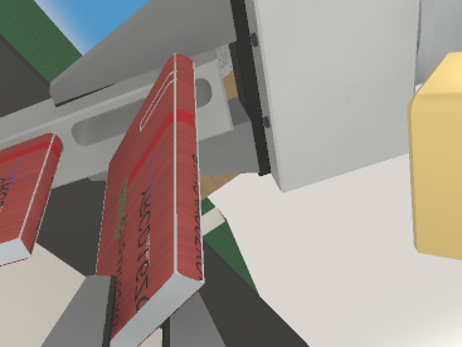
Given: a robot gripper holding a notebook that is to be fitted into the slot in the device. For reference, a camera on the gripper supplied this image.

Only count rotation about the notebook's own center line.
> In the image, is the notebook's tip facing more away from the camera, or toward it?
away
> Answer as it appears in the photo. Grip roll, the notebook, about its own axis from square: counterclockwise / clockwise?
clockwise
